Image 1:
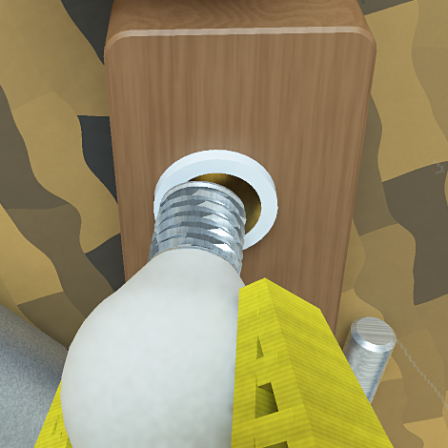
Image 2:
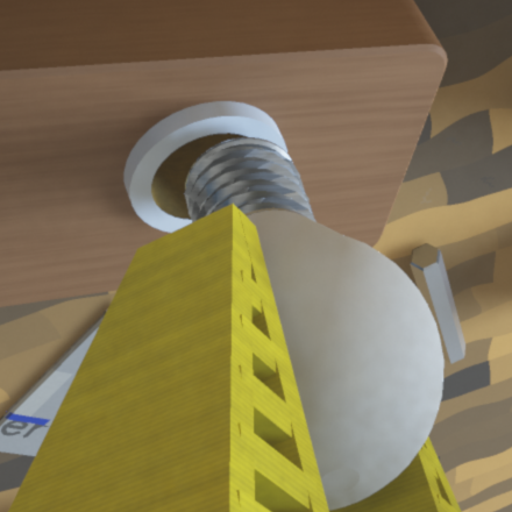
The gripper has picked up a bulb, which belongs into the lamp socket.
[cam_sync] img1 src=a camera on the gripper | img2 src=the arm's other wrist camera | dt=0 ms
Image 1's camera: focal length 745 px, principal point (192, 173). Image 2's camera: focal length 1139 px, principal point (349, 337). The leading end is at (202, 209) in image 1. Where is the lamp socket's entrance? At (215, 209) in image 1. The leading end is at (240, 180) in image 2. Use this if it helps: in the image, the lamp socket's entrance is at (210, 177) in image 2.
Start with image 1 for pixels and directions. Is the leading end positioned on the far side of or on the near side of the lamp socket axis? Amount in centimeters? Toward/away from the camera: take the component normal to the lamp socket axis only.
0.26 cm to the near side
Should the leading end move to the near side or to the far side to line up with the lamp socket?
Far side
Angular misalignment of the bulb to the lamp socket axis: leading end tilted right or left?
Right
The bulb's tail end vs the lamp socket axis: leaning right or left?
Left
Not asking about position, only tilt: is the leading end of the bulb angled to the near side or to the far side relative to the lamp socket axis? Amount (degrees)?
7 degrees to the near side
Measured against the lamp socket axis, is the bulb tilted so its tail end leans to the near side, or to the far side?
Far side
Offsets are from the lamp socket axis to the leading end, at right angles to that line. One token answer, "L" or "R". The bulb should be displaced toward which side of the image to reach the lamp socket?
R
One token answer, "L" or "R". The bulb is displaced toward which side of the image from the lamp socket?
L
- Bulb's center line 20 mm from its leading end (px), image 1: (187, 315)
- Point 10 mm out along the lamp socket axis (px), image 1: (217, 251)
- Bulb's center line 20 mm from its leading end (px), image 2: (277, 295)
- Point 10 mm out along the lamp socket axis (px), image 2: (235, 238)
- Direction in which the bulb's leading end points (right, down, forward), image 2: [-0.27, -0.71, 0.65]
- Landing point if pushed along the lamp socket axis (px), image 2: (232, 163)
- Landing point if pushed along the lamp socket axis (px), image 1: (202, 197)
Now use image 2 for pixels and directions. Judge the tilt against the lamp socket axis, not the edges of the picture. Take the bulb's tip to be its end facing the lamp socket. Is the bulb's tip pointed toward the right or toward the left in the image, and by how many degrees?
Toward the right, 4°
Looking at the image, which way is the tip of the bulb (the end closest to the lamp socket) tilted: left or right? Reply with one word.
right
